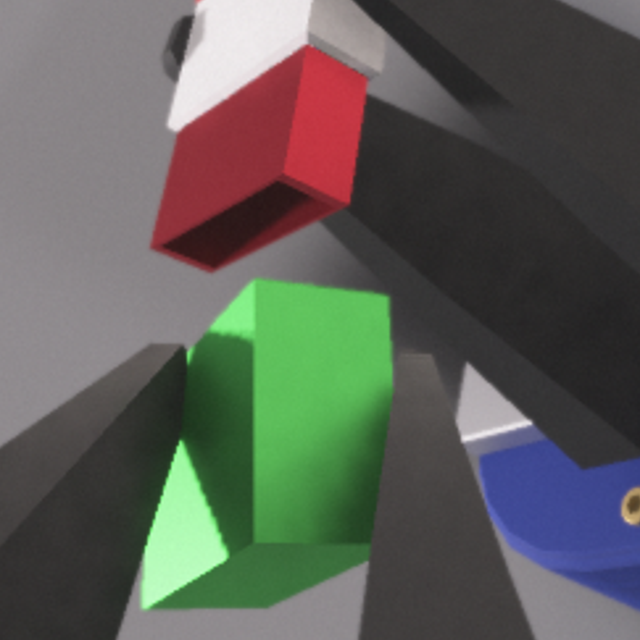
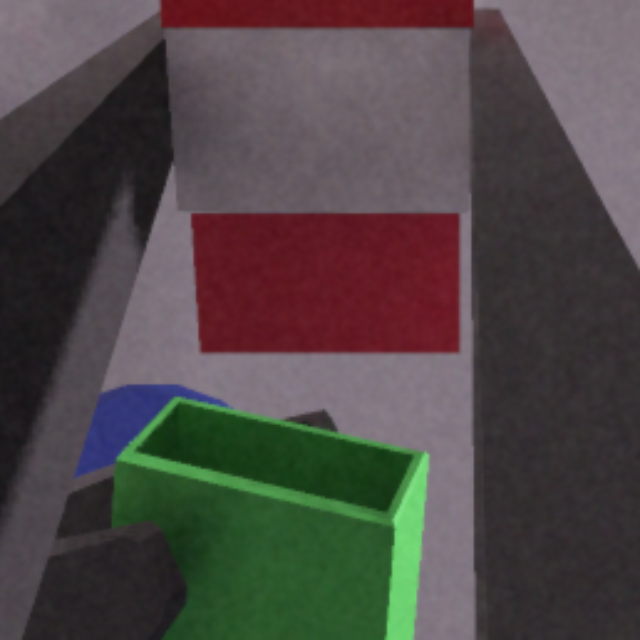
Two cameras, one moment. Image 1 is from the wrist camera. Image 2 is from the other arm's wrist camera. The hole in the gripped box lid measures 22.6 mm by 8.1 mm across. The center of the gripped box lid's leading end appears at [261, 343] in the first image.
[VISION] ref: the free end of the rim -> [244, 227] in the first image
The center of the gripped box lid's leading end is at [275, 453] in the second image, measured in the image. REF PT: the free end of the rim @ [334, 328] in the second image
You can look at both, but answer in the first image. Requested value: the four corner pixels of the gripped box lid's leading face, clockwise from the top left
[253, 275], [387, 293], [266, 396], [152, 387]

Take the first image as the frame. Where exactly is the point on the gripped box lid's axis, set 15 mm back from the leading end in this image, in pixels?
[261, 538]

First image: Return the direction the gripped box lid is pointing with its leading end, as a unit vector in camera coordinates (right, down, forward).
[-0.09, -0.89, 0.46]

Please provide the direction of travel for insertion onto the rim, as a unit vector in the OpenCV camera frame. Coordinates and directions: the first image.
[0.07, -0.87, 0.49]

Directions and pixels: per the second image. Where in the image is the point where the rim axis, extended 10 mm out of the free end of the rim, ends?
[337, 430]

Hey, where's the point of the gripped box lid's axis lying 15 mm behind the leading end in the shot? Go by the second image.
[264, 615]

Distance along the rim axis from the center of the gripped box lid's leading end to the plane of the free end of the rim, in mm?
11.9 mm

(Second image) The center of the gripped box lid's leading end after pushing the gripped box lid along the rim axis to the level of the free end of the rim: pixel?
[270, 332]

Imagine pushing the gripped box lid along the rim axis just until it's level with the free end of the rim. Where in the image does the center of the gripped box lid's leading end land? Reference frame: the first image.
[285, 211]

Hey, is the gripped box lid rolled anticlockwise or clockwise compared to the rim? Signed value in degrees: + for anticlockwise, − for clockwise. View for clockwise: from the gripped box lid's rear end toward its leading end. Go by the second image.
14

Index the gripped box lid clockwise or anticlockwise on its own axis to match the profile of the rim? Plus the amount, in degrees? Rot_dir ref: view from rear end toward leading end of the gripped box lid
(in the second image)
Clockwise, 14°

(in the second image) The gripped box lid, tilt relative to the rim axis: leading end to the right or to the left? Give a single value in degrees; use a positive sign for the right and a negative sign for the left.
6

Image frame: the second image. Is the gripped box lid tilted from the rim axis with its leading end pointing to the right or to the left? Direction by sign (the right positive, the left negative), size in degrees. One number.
6

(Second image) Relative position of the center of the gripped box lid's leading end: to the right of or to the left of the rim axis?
Left

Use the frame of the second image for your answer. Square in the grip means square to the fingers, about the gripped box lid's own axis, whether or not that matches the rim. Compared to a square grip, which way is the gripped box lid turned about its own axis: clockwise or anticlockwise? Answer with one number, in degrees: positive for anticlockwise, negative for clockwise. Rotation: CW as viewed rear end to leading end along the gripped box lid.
-27

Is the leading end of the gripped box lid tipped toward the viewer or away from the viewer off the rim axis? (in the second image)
Away

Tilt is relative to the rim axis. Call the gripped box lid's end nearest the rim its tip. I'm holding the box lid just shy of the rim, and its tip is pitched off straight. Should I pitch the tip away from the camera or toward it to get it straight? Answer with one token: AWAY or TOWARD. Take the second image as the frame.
TOWARD
